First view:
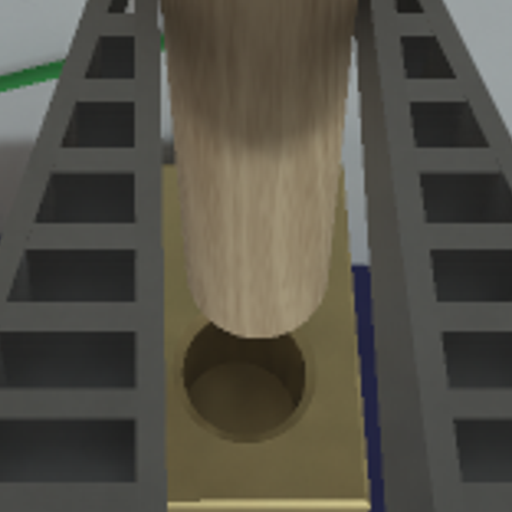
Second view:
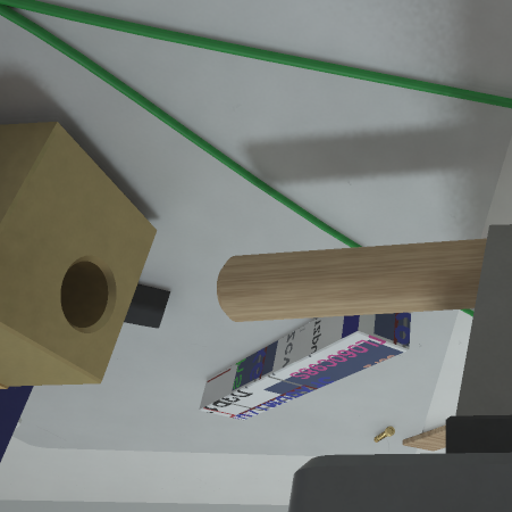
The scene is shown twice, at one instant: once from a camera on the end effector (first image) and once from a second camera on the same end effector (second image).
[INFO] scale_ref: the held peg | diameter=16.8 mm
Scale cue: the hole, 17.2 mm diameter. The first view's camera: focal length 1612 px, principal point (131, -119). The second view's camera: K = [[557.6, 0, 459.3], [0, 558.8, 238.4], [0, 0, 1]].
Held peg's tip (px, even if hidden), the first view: (257, 274)
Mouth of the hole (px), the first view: (244, 369)
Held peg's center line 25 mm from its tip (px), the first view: (257, 190)
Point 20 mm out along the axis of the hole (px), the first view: (250, 321)
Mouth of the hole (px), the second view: (90, 294)
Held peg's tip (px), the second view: (229, 289)
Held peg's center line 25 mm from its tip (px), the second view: (325, 283)
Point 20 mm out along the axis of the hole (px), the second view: (165, 291)
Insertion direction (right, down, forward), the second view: [-1.00, 0.04, 0.06]
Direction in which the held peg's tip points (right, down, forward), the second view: [-0.99, 0.07, 0.09]
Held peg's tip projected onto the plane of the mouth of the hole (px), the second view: (90, 294)
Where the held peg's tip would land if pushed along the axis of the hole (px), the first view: (245, 369)
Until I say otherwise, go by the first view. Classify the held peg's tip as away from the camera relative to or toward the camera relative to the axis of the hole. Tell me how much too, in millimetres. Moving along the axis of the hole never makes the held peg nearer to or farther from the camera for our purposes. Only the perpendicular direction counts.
0.0 mm
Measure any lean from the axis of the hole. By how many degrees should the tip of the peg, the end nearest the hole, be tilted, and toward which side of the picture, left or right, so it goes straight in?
2° to the left
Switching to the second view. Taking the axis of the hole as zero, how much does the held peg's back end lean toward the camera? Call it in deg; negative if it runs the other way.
2
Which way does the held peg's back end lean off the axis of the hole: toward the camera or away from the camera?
Toward
